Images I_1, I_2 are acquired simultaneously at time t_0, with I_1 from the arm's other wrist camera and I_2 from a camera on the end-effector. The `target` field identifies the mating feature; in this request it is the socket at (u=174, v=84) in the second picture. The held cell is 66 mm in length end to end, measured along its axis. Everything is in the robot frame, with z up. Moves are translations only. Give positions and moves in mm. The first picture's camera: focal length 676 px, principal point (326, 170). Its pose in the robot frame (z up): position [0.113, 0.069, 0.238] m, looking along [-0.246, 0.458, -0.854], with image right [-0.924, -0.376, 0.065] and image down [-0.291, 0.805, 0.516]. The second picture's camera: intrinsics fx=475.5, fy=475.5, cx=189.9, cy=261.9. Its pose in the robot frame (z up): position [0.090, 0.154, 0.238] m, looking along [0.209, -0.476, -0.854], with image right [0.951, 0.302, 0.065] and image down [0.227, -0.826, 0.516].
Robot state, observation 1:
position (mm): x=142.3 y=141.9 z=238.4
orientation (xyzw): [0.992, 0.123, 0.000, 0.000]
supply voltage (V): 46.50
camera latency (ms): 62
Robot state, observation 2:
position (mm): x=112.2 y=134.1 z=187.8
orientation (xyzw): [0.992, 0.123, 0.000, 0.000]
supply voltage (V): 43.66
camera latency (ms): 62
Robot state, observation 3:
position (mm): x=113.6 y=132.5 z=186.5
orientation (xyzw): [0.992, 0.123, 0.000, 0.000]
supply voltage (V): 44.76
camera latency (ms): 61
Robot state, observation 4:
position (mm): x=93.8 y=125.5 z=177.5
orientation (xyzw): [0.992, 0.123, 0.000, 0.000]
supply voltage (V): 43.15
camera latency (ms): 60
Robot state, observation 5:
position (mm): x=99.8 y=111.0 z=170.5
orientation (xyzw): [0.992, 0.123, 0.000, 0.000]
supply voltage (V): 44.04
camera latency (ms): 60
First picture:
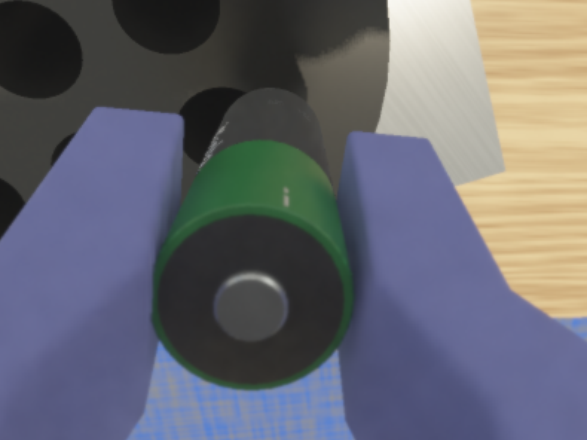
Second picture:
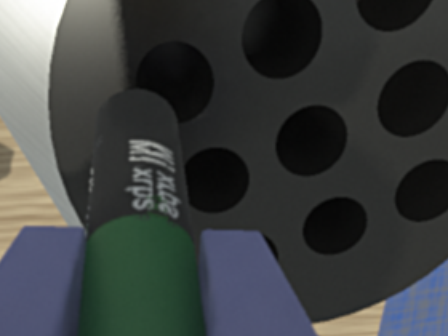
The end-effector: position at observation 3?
x=113.6 y=132.5 z=186.5

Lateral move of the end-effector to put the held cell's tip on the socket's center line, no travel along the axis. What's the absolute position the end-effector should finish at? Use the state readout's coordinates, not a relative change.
x=106.6 y=119.9 z=170.5

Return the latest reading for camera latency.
60 ms
